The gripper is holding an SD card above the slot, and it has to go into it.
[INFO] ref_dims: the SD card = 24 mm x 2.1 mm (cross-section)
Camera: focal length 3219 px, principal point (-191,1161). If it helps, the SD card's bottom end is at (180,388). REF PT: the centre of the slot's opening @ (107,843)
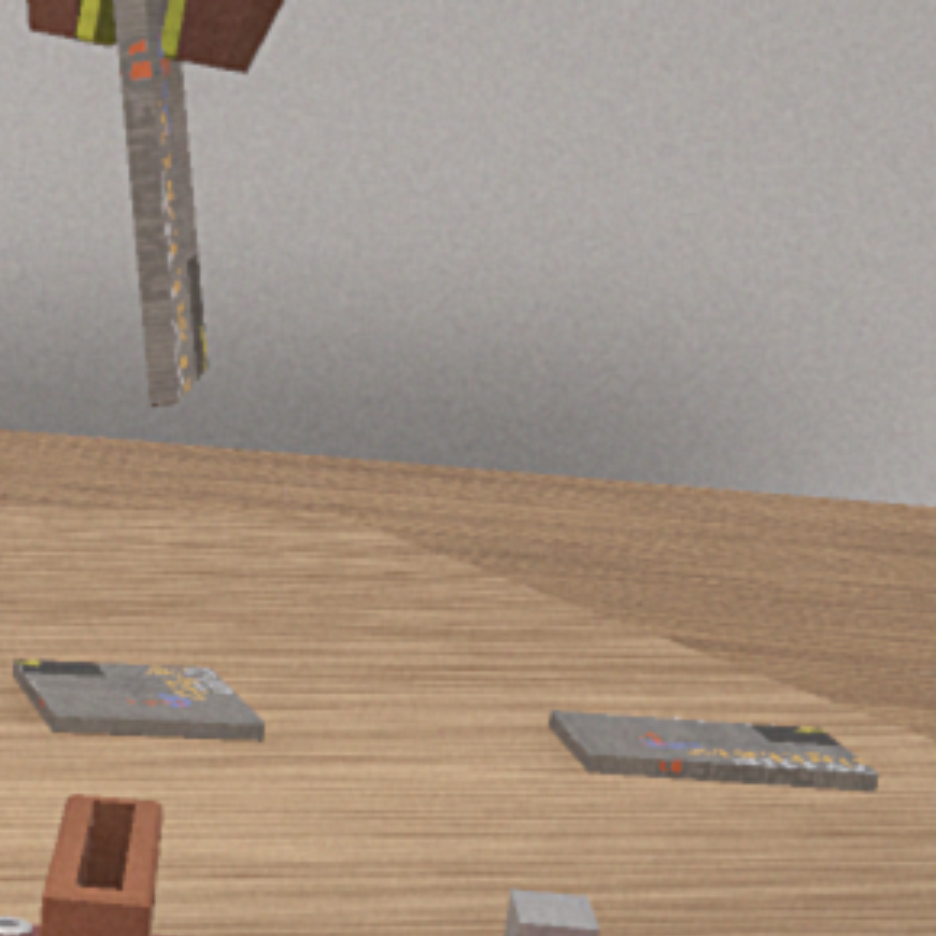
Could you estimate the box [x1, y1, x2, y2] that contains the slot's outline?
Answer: [74, 800, 136, 890]

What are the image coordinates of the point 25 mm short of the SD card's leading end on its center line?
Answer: (149,30)

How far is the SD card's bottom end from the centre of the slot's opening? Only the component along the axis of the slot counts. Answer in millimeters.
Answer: 28 mm

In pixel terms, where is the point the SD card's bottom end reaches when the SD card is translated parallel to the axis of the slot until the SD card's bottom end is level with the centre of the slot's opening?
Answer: (144,758)

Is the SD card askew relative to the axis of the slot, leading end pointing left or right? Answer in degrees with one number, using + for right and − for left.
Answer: 10.7

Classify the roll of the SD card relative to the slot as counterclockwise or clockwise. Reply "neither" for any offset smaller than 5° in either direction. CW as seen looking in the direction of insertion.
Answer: neither

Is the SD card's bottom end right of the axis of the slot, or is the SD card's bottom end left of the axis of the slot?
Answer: right

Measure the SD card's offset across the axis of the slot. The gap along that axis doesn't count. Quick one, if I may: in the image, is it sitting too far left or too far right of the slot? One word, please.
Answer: right

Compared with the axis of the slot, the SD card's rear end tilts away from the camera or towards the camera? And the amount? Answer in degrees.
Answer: away, 0.7°

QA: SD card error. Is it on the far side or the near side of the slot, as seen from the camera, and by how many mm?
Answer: Far side, 28 mm

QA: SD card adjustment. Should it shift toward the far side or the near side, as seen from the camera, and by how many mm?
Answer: Near side, 28 mm

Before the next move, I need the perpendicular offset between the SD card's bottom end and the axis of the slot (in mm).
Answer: 28 mm
